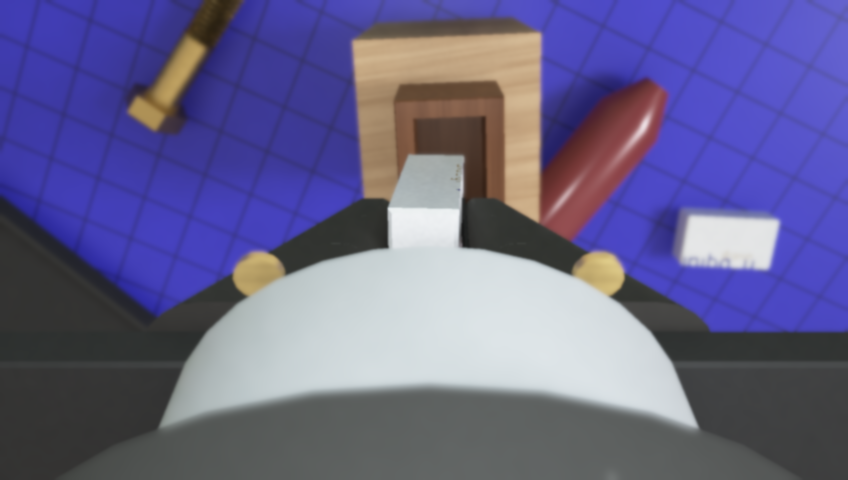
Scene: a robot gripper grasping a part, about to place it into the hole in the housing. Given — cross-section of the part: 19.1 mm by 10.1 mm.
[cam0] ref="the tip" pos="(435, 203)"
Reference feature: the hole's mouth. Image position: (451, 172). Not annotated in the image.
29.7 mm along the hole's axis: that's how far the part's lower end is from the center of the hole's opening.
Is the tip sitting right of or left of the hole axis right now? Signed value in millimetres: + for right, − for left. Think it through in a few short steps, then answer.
Tip at (435, 203), hole at (451, 172)
Gap along the axis ≈ 29.7 mm
Pushed straight in, it lands at (436, 164)
Its miss has a component of 14.6 px left
Scale that way ≈ 4.38 px/mm
Offset = 14.6 / 4.38 = 3.3 mm
Answer: -3.3

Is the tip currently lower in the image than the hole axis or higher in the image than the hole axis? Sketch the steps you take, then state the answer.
Tip at (435, 203), hole at (451, 172)
Gap along the axis ≈ 29.7 mm
Pushed straight in, it lands at (436, 164)
Its miss has a component of 7.4 px up in the image
Scale that way ≈ 4.26 px/mm
Offset = 7.4 / 4.26 = 1.7 mm
Answer: higher

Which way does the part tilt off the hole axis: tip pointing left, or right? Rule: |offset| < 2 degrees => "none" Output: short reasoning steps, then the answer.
Tip at (435, 203)
20 mm back along its center line: (429, 240)
If it were straight, that would be at (435, 240)
The difference has a component of 6.1 px left
At about 6.13 px/mm, that's 6.1 / 6.13 = 1.0 mm
Its rear end leans asin(1.0 / 20) = 3° that way, so its tip points right
Answer: right

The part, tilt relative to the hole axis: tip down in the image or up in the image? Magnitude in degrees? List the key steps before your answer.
Tip at (435, 203)
20 mm back along its center line: (429, 240)
If it were straight, that would be at (435, 240)
The difference has a component of 0.2 px down in the image
At about 5.75 px/mm, that's 0.2 / 5.75 = 0.0 mm
Its rear end leans asin(0.0 / 20) = 0° that way
Answer: 0 degrees

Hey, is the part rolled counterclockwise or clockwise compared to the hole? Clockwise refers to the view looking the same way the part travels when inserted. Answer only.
clockwise
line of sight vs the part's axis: 18 degrees
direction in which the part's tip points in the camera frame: [0.07, -0.34, 0.94]
